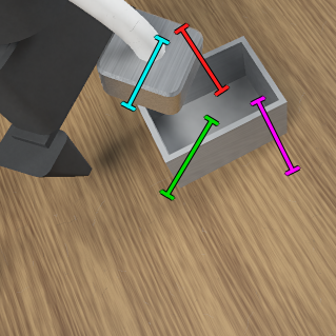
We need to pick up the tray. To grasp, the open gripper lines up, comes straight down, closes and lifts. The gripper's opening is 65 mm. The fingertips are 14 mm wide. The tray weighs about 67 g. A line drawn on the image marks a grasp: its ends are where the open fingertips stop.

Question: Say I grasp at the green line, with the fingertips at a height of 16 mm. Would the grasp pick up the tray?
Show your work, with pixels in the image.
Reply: Open fingertips: [167, 194] and [211, 120]
Way in: clear.
The fingers overlap it by 34 mm from their tips.
Width at the pads: 21 mm
Once gripped, the pads press on it about 20° from head-on.
Weight: about 67 g
Center of mass: [212, 114], 50 mm horizontally from the middle of where it's gripped
The pads can hold that.
Answer: Yes
